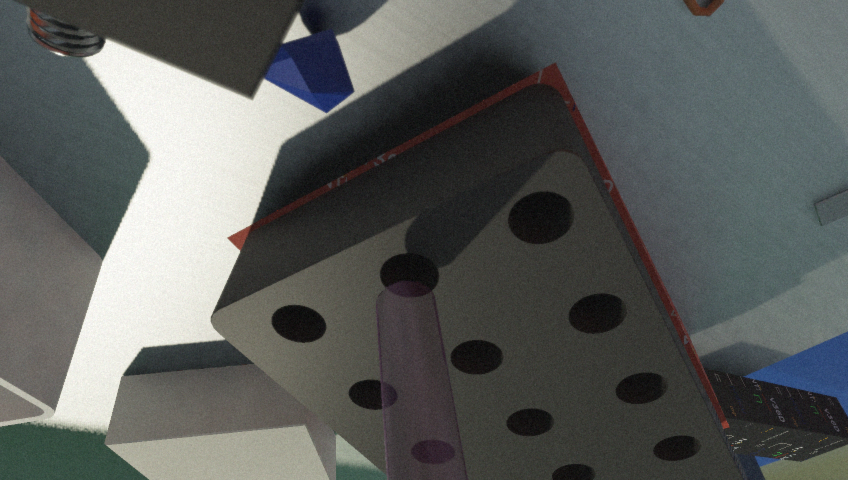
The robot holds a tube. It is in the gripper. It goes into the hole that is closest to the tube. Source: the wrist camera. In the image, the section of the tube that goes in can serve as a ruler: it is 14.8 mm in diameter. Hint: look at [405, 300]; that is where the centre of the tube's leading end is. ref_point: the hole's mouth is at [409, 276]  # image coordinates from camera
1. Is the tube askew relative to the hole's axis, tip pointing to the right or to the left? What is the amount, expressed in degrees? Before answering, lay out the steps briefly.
Tip at [405, 300]
30 mm back along its center line: [417, 402]
If it were straight, that would be at [396, 402]
The difference has a component of 21.1 px to the right
At about 4.83 px/mm, that's 21.1 / 4.83 = 4.4 mm
Its back end leans asin(4.4 / 30) = 8° that way, so its tip points to the left
Answer: 8 degrees left

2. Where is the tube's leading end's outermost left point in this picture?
[378, 301]

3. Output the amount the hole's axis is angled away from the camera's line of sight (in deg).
42

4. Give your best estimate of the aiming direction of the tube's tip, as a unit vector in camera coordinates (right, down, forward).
[-0.11, -0.62, 0.77]

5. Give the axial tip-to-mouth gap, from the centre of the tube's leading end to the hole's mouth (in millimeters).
8.3

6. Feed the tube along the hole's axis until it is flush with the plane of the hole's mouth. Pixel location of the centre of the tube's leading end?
[407, 277]
